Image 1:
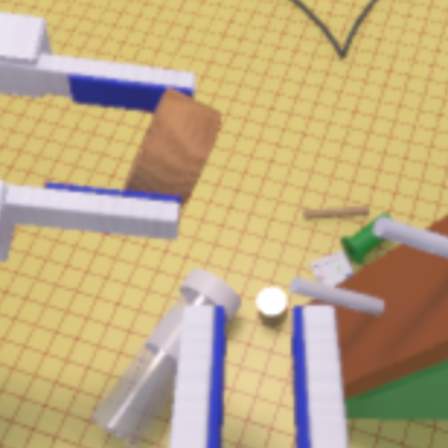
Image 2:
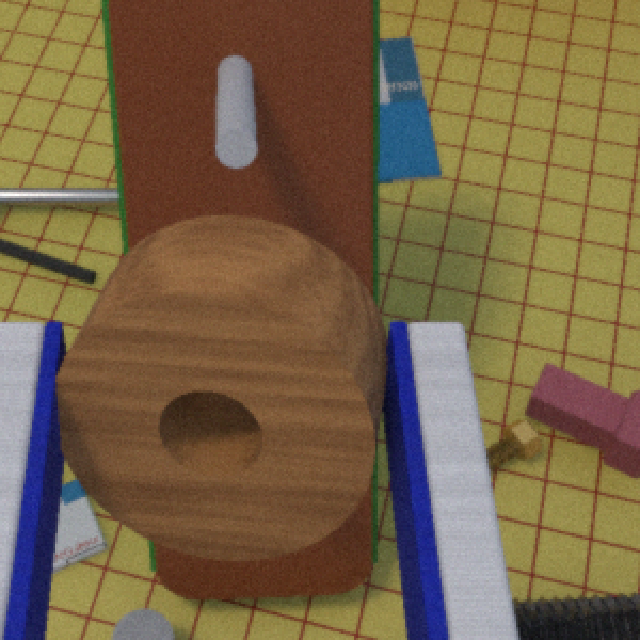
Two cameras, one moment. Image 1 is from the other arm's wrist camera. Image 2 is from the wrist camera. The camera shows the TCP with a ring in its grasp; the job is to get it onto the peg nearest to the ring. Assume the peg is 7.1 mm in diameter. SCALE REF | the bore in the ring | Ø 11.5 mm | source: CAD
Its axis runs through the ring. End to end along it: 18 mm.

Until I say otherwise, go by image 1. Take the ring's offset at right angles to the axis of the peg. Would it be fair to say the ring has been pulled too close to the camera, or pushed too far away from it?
pulled
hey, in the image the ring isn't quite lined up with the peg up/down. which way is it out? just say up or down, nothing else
up
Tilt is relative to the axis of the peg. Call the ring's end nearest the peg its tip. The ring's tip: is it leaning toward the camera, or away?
toward
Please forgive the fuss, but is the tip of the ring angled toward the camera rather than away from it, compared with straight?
Yes
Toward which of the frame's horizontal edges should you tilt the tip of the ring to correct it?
Toward the top edge
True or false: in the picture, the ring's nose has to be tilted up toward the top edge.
True
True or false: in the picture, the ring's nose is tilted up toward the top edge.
False
